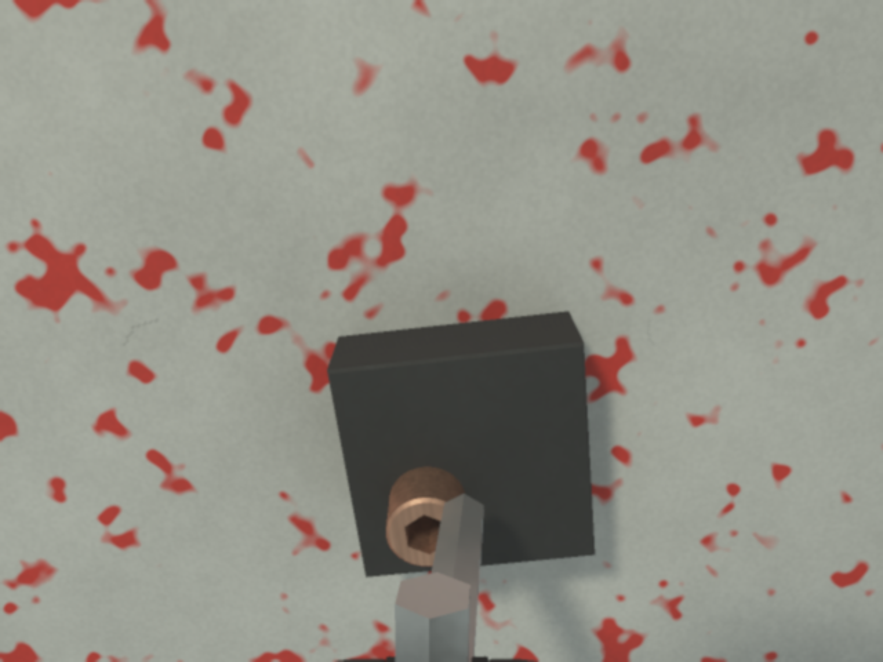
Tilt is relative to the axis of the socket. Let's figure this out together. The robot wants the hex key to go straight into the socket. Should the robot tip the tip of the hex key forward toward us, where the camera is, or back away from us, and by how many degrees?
Forward toward us, 8 degrees.
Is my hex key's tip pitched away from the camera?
Yes.
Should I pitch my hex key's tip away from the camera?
No.
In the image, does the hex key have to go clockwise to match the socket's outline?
No.
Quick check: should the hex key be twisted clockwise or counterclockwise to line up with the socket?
counterclockwise
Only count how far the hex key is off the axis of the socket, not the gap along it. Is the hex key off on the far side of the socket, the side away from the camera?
No
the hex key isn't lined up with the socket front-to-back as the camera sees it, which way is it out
forward, toward the camera
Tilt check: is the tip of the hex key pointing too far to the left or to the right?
right
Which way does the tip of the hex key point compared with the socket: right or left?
Right
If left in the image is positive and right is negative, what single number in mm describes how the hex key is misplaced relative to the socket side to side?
-4.5 mm
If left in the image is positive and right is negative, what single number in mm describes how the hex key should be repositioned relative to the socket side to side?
+4.5 mm
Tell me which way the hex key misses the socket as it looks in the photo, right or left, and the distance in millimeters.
Right, 4.5 millimeters
